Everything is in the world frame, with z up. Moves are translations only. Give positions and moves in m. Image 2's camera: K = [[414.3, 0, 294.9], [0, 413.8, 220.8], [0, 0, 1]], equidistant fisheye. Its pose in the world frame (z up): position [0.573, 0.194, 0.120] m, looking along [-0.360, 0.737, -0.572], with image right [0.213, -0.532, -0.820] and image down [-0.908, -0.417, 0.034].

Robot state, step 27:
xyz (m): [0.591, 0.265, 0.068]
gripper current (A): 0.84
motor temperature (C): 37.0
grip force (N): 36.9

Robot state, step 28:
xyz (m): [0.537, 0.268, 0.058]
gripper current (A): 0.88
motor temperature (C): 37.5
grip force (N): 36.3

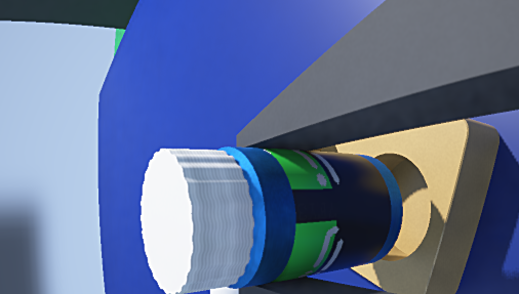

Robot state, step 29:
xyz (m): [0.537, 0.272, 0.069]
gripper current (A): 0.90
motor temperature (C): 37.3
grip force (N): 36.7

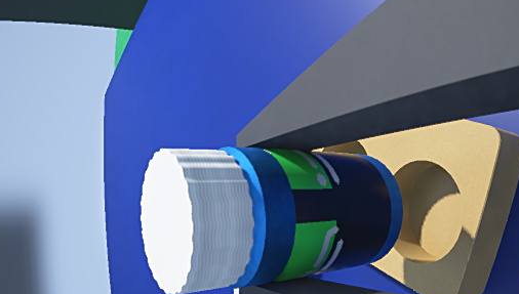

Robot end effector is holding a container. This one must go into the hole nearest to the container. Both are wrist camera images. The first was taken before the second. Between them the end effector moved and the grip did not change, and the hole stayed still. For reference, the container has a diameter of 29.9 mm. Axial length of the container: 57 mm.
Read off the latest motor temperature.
37.3 C
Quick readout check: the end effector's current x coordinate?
0.537 m
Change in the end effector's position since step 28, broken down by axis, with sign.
[0.000, 0.004, 0.011]
